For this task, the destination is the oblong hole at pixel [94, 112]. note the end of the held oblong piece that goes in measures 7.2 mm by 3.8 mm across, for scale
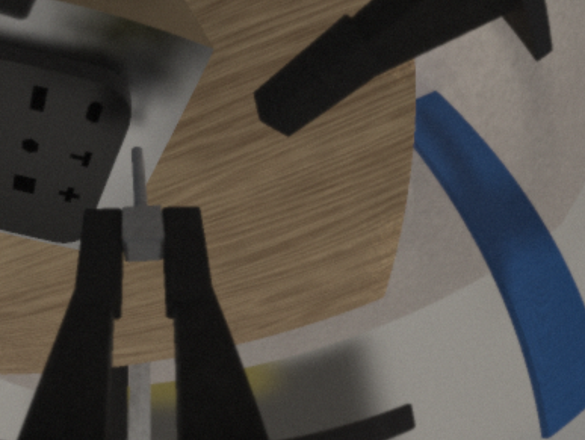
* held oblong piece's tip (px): (137, 155)
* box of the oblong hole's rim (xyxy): [86, 102, 102, 122]
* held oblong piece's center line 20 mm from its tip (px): (140, 198)
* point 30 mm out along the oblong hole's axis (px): (83, 180)
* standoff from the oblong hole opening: 0 mm
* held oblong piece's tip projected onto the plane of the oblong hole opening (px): (137, 154)
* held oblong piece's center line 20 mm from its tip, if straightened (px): (138, 199)
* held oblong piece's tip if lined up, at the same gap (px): (94, 113)

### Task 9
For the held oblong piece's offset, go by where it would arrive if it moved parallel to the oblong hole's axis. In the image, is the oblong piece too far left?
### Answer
No

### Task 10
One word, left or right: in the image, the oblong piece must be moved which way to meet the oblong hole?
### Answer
left

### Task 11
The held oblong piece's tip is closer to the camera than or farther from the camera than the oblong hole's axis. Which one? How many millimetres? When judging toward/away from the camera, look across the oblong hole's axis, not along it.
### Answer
16 mm farther

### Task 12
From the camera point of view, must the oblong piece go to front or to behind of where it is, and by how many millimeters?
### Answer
To front, 16 mm

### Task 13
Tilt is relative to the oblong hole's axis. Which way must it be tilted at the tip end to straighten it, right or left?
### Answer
right

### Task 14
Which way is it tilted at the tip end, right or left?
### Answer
left

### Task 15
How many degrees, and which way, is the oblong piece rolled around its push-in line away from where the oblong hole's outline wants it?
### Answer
21° counterclockwise.

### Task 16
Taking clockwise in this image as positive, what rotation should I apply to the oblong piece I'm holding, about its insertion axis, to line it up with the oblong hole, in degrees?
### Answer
+21°
